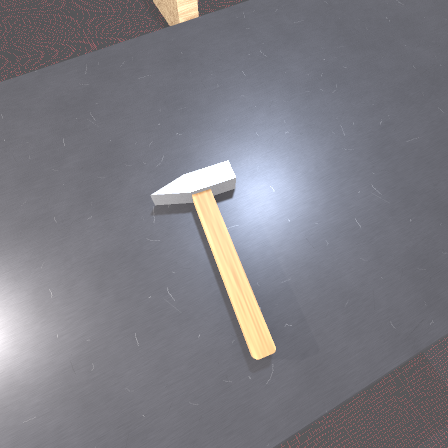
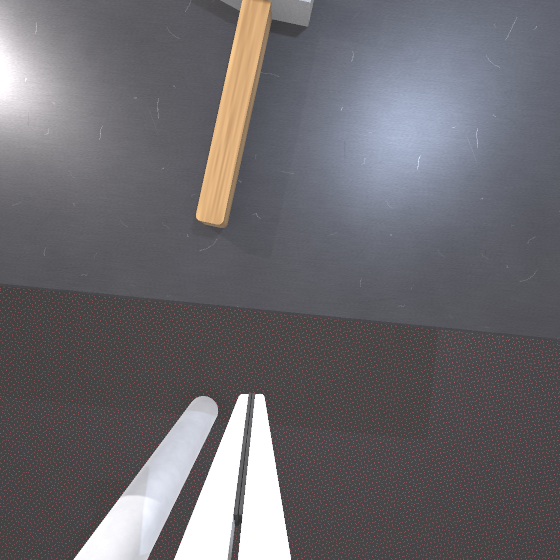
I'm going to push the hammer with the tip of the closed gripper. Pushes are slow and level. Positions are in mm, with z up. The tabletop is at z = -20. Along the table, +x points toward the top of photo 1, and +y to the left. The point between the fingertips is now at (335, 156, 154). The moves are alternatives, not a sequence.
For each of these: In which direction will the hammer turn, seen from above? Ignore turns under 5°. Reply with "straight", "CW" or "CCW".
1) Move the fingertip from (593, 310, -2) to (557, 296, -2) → CW
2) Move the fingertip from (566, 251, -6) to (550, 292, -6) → straight
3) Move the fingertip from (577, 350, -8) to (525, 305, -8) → CCW
